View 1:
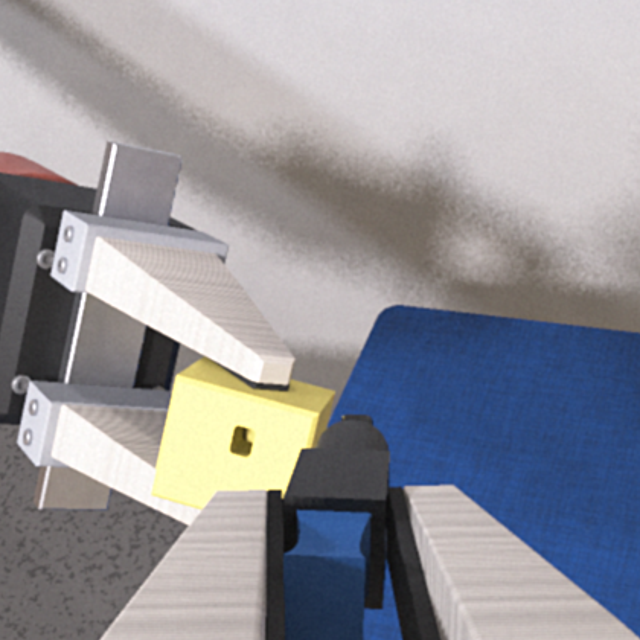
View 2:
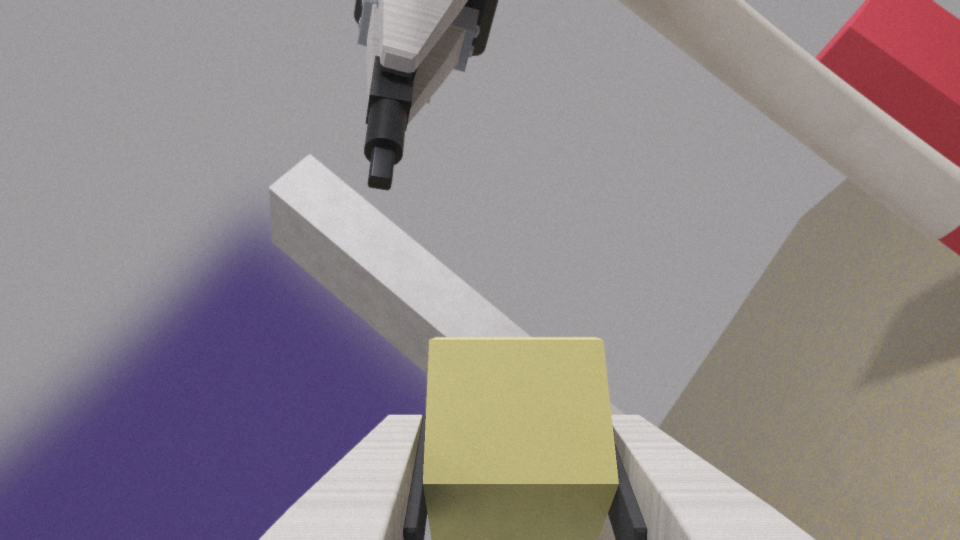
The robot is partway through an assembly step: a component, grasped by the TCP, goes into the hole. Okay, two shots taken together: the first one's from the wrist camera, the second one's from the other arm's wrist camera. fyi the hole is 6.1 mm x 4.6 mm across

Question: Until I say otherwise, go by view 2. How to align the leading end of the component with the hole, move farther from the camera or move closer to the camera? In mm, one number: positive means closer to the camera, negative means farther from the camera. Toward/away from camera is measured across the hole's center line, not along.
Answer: 28.8

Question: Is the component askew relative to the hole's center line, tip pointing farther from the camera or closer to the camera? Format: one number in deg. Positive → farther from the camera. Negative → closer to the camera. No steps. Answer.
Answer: -4.6

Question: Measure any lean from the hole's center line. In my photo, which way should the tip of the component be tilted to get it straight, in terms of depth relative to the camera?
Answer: Away from the camera

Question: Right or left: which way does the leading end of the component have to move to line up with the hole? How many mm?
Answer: right, 23.9 mm

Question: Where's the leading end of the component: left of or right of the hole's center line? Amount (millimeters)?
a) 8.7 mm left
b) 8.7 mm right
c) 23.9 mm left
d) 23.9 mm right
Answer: c

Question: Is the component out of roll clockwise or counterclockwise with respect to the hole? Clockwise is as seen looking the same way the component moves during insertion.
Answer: counterclockwise
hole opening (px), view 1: (242, 441)
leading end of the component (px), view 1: (357, 435)
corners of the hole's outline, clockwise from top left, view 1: (234, 424), (256, 430), (249, 459), (228, 452)
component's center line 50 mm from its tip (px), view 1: (329, 570)
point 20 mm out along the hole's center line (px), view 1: (217, 468)
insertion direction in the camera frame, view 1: [0.17, -0.12, 0.98]
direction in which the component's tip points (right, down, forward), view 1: [0.09, -0.14, 0.99]
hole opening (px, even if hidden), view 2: (490, 385)
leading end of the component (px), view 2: (379, 183)
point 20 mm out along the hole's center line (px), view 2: (490, 286)
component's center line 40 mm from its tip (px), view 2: (391, 85)
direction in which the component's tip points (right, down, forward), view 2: [0.00, 0.76, -0.66]
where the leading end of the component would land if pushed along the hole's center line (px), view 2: (352, 451)
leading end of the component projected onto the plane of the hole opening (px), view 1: (403, 349)
